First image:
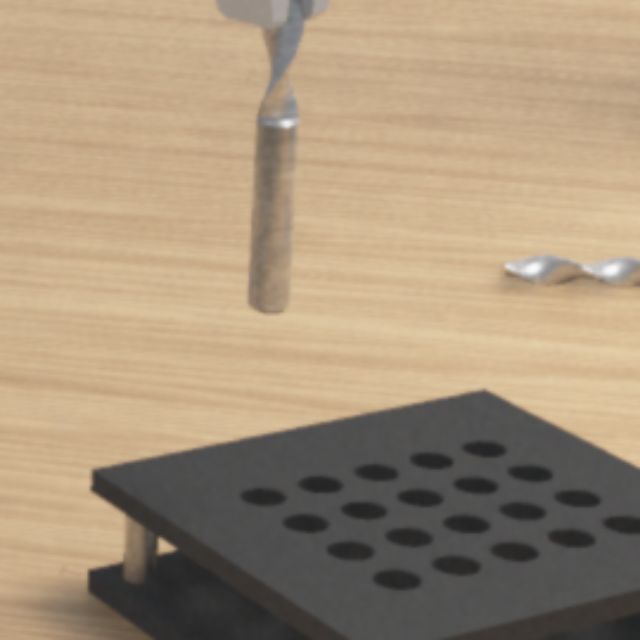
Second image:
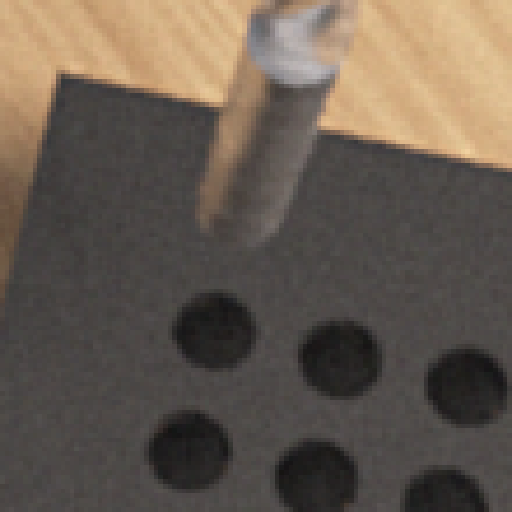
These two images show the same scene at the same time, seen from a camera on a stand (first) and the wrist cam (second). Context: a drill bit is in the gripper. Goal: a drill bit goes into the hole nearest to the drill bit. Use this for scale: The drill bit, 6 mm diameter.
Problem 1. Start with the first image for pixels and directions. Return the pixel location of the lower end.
[268, 308]
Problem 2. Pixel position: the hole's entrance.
[262, 496]
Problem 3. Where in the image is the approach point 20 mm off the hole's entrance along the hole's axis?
[268, 363]
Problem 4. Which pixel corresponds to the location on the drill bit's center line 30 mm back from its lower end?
[278, 102]
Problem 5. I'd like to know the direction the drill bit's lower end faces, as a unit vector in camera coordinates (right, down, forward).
[-0.02, 0.98, 0.18]
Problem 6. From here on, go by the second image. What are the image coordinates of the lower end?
[238, 209]
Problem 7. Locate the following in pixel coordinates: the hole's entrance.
[214, 330]
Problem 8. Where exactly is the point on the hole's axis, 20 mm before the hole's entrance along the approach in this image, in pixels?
[246, 240]
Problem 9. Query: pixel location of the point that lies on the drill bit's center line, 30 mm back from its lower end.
[304, 17]
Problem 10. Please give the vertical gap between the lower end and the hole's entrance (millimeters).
28.9 mm
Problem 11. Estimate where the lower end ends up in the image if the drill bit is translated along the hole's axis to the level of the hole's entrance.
[193, 343]
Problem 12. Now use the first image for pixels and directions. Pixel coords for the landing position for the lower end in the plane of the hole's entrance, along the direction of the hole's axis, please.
[260, 501]
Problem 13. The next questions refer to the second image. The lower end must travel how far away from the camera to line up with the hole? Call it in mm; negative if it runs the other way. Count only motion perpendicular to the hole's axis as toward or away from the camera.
1.6
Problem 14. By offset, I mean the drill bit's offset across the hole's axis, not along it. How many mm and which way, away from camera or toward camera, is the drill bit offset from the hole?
1.6 mm toward the camera.
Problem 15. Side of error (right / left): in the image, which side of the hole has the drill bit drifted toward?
Left
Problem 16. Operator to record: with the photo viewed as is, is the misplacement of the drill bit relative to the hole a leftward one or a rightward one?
Leftward
